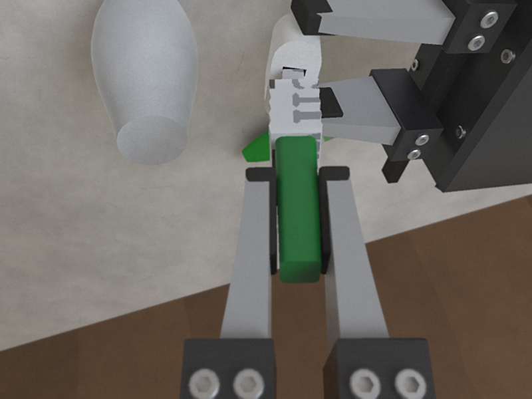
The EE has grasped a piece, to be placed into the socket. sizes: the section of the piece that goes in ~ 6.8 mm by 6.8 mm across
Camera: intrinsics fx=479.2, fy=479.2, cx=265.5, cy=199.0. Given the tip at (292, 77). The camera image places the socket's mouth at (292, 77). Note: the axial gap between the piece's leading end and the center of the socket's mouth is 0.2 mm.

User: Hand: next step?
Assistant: Twist the piece 10° clockwise, as seen from its back end. Then push it straight in.
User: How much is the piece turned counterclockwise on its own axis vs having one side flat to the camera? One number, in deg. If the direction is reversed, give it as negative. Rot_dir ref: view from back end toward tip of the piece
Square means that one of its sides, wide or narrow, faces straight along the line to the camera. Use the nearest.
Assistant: -2
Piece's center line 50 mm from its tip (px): (297, 198)
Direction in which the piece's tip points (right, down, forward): [0.01, -0.79, 0.62]
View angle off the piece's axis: 38°
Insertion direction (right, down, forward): [0.02, -0.78, 0.62]
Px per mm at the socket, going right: 3.1
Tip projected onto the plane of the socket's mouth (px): (292, 76)
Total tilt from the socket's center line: 1°
